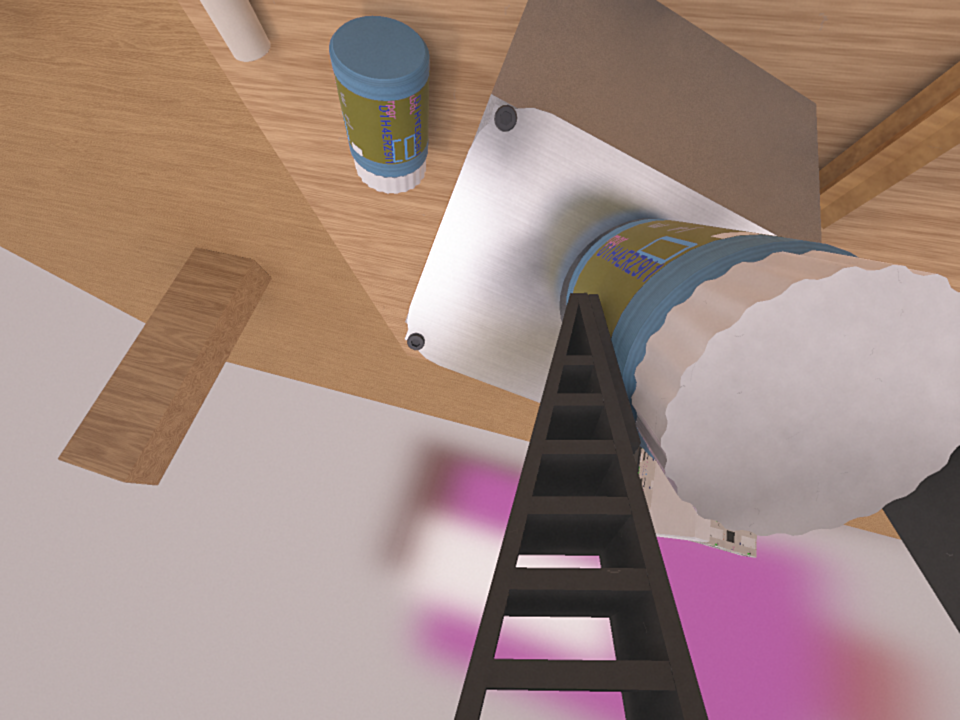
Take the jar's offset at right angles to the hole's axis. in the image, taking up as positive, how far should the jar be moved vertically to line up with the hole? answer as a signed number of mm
-1.2 mm
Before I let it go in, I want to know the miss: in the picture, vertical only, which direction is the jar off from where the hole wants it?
Up
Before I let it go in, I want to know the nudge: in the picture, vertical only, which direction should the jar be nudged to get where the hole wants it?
Down
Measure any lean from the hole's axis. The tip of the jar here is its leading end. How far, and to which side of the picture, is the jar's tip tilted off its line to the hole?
2° to the right
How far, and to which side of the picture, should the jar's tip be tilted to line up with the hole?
2° to the left
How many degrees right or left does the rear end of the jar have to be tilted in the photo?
2° right.
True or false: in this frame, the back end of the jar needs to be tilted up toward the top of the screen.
False
